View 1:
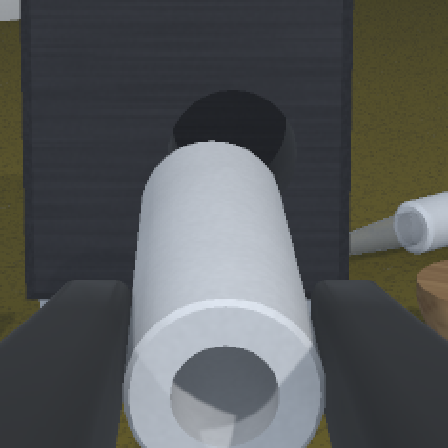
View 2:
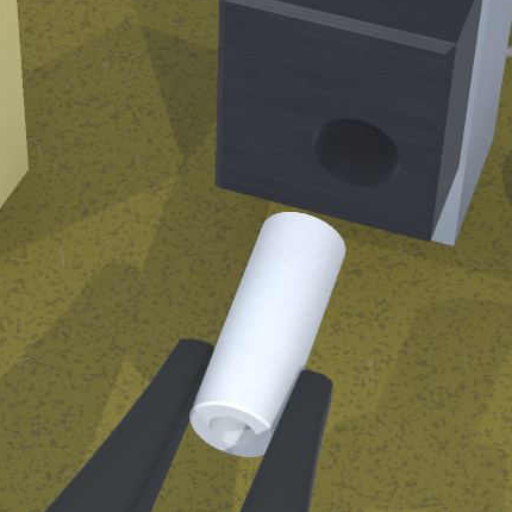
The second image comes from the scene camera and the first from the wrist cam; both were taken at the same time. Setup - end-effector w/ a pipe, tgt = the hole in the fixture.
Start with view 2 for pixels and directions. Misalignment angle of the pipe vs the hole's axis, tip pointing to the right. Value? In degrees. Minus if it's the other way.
-2
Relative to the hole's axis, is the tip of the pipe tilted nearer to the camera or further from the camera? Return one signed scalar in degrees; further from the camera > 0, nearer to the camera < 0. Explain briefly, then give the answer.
Tip at (303, 240)
30 mm back along its center line: (258, 360)
If it were straight, that would be at (256, 351)
The difference has a component of 7.9 px further from the camera
At about 3.24 px/mm, that's 7.9 / 3.24 = 2.4 mm
Its rear end leans asin(2.4 / 30) = 5° that way, so its tip points nearer to the camera
Answer: -5
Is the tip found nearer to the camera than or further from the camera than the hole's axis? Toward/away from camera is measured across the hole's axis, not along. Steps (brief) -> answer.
Tip at (303, 240), hole at (356, 152)
Gap along the axis ≈ 25.3 mm
Pushed straight in, it lands at (340, 154)
Its miss has a component of 7.3 px further from the camera
Scale that way ≈ 3.4 px/mm
Offset = 7.3 / 3.4 = 2.1 mm
Answer: Further
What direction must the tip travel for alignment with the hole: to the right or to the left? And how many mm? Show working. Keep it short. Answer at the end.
Tip at (303, 240), hole at (356, 152)
Gap along the axis ≈ 25.3 mm
Pushed straight in, it lands at (340, 154)
Its miss has a component of 13.6 px to the left
Scale that way ≈ 4.93 px/mm
Offset = 13.6 / 4.93 = 2.8 mm
Answer: 2.8 mm right
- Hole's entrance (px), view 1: (232, 153)
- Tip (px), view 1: (211, 208)
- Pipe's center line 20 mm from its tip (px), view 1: (216, 272)
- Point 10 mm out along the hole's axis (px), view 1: (234, 169)
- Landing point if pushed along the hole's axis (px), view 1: (210, 164)
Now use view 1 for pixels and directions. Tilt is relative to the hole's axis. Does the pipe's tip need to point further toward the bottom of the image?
Yes
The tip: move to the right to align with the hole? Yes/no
Yes
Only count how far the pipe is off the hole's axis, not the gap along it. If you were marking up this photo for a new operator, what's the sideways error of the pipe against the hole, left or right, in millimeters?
Left, 3.2 mm
